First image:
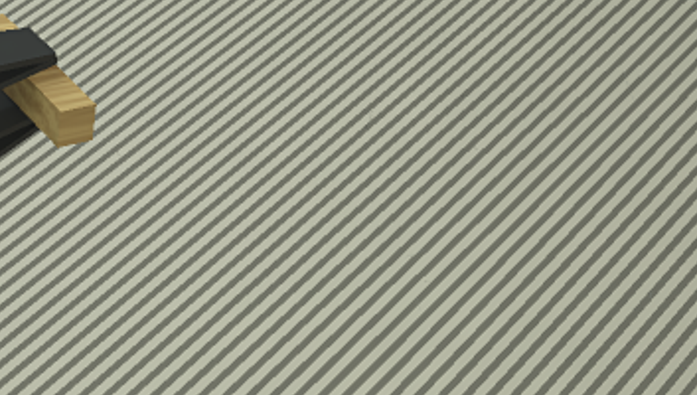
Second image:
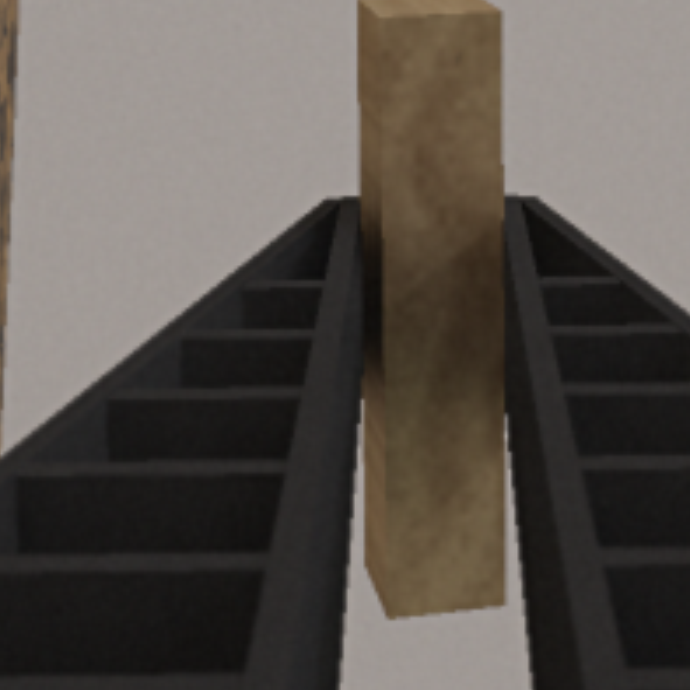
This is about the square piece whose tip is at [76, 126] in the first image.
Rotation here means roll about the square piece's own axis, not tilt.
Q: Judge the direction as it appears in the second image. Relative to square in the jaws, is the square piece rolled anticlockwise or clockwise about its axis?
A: Anticlockwise
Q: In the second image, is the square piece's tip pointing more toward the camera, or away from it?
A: Away
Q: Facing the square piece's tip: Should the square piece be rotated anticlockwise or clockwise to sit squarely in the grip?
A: Anticlockwise
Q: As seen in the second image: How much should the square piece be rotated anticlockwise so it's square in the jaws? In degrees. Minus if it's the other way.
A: -12
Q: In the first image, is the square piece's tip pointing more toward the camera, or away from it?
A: Toward
